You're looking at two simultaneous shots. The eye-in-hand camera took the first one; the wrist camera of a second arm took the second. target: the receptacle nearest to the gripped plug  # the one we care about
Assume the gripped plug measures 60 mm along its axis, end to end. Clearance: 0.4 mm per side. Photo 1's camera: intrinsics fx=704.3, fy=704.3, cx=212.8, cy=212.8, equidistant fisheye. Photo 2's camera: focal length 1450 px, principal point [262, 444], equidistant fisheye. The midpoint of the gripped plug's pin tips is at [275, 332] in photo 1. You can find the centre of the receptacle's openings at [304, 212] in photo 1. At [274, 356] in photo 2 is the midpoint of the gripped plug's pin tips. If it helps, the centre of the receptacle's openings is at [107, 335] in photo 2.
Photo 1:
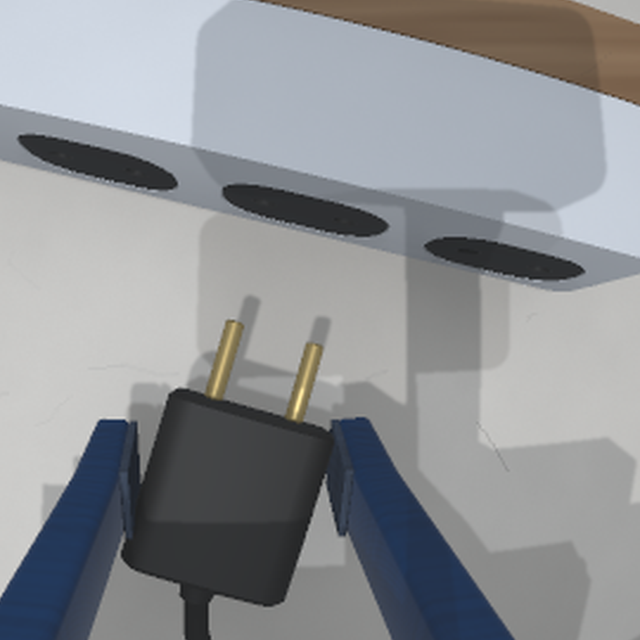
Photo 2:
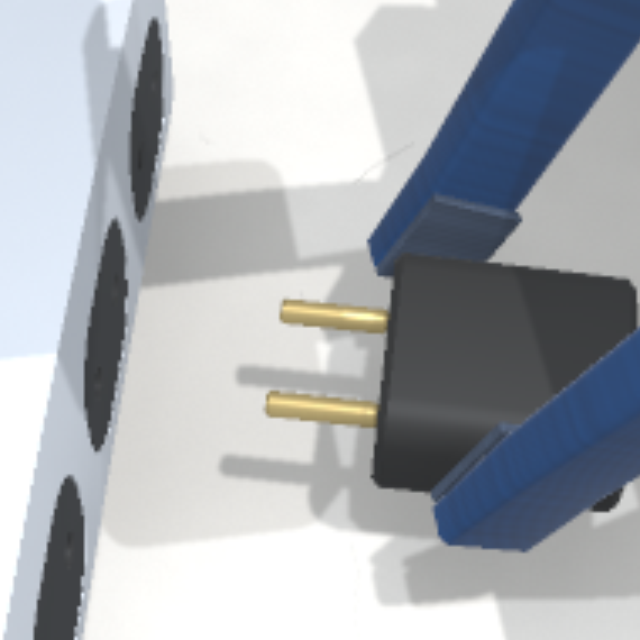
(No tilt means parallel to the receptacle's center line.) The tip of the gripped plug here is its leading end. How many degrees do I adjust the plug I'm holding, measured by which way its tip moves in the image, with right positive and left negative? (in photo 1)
-3°
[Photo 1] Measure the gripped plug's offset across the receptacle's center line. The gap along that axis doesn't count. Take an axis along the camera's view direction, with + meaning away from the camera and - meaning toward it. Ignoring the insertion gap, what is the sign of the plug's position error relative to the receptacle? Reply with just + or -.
+
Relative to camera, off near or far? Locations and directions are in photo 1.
Far
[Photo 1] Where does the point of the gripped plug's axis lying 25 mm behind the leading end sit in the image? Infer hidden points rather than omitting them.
[245, 437]
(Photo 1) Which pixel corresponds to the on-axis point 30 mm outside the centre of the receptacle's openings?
[274, 340]
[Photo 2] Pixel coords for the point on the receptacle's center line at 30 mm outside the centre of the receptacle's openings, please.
[285, 346]
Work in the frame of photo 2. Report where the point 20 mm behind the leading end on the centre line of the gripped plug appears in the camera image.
[392, 368]
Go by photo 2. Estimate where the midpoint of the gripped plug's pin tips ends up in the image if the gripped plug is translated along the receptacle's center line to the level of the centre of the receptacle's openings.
[109, 345]
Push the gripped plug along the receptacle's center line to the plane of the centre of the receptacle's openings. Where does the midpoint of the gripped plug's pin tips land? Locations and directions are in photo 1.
[302, 215]
